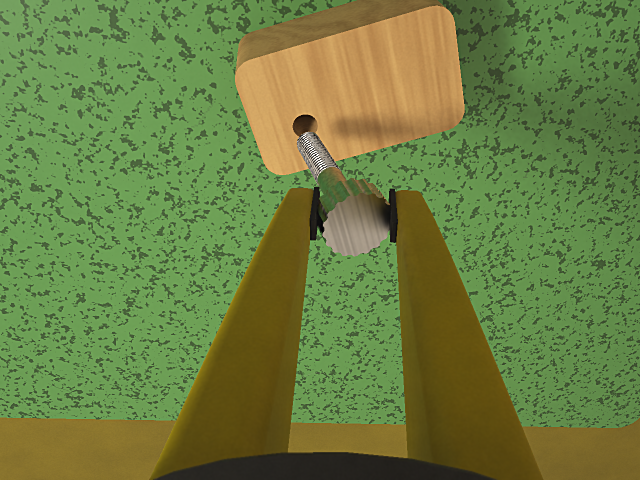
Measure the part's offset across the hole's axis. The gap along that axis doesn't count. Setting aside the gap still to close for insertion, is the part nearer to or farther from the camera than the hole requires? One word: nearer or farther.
nearer

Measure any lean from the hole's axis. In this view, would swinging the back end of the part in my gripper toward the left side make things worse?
No

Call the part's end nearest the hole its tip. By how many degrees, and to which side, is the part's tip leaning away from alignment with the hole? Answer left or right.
10 degrees, left
